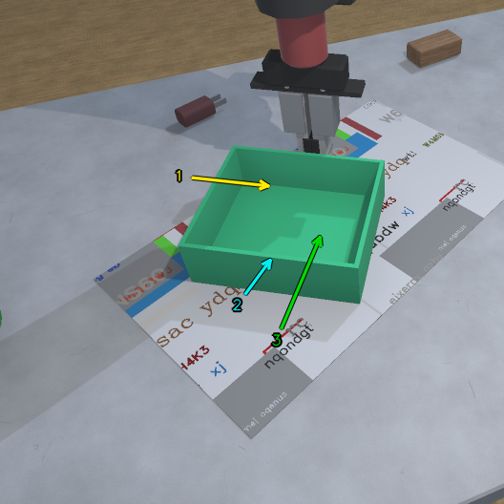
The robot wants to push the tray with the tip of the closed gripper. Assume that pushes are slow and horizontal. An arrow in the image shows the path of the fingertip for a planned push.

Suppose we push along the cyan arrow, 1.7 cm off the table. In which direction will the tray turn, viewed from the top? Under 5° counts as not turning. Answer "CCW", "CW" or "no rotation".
no rotation
